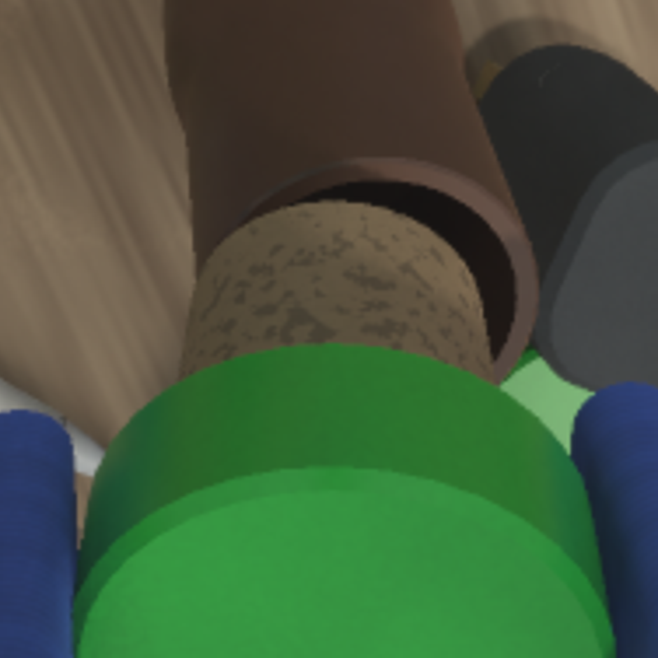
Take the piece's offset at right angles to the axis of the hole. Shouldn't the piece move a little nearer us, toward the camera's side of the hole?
No
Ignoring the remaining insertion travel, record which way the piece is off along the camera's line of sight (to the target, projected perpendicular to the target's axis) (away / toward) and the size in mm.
Toward, 6.2 mm
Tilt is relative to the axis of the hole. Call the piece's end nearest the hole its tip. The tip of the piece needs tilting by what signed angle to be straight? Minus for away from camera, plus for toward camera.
-4°
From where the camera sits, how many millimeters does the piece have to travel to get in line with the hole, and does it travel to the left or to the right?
3.2 mm, to the right
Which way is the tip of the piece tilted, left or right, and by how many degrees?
Right, 7 degrees
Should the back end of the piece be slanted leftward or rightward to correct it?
It should be slanted rightward.
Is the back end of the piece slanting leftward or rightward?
It slants leftward.
